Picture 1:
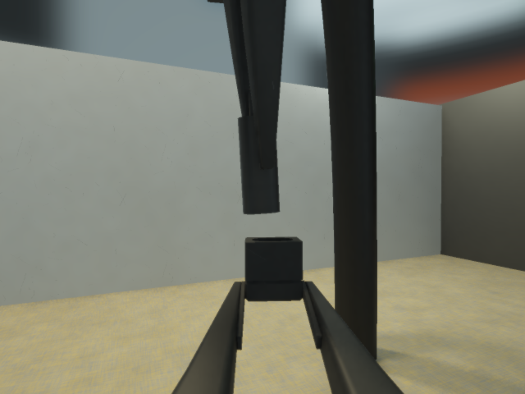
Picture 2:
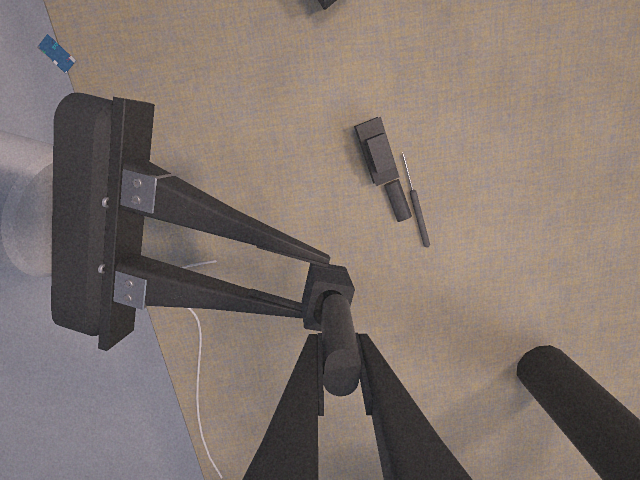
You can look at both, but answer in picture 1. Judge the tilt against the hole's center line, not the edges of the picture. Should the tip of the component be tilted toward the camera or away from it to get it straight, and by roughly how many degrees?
Toward the camera, 6°

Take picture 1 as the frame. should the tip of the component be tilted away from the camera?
no

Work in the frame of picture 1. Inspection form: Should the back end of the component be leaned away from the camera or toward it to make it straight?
The back end should be leaned 6° away from the camera.

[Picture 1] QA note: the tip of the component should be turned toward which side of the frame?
Left

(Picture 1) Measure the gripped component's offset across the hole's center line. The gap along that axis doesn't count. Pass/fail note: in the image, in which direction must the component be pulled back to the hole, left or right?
Right
